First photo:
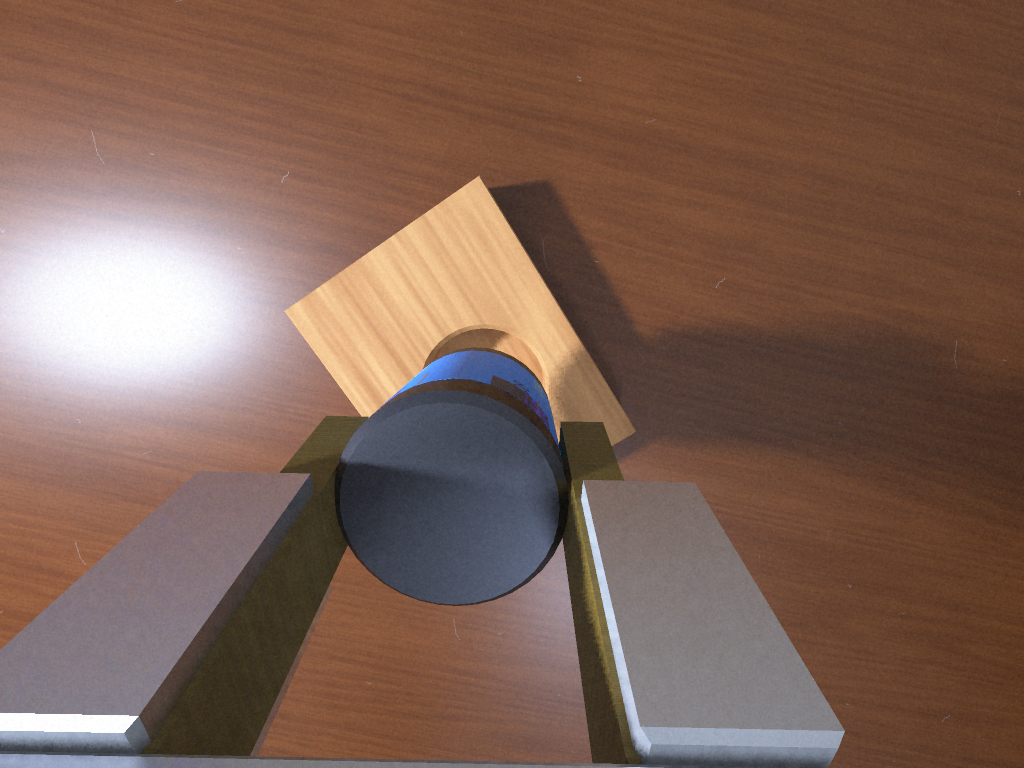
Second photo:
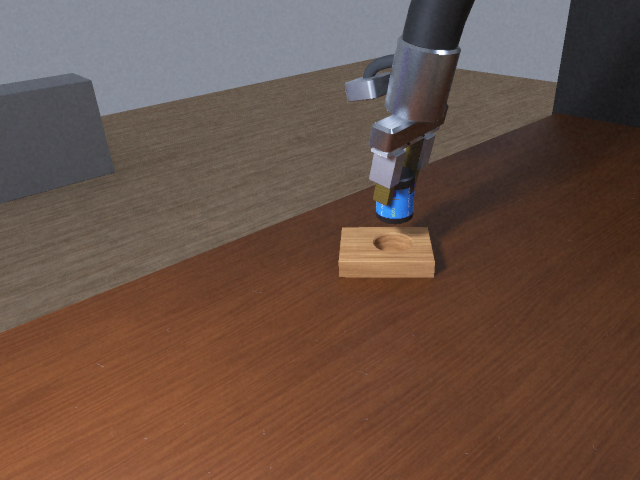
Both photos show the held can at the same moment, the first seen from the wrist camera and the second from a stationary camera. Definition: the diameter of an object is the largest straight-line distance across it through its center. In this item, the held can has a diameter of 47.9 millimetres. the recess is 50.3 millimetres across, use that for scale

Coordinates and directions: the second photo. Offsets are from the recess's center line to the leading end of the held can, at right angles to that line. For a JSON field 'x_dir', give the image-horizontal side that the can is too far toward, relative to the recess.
right
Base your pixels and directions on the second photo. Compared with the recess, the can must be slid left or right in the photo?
Left
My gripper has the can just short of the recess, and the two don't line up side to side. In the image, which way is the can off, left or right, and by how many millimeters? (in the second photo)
Right, 1.0 mm
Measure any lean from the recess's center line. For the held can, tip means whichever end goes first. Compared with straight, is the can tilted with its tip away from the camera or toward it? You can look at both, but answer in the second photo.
It's tilted with its tip away from the camera.
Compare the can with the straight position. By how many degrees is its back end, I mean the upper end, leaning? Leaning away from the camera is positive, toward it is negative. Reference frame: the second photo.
-2°
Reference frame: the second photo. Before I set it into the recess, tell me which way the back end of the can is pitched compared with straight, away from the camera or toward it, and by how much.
Toward the camera by 2°
